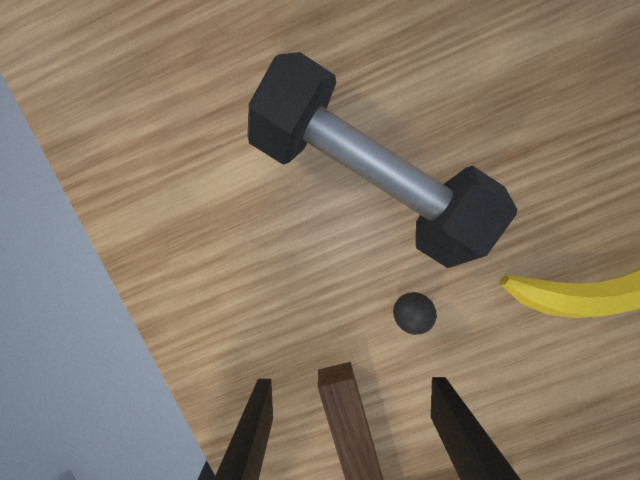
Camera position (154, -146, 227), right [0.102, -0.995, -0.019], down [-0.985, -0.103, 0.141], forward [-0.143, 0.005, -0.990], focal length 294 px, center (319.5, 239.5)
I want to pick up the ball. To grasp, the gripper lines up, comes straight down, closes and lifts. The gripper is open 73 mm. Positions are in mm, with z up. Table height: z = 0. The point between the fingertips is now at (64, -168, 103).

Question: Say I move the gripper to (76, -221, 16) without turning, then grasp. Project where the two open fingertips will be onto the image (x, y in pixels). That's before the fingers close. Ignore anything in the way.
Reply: (365, 313) and (463, 312)

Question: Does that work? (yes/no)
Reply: yes

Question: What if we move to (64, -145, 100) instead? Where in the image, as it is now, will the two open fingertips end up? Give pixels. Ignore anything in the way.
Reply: (226, 390) and (381, 388)

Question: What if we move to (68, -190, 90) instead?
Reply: (322, 377) and (468, 376)
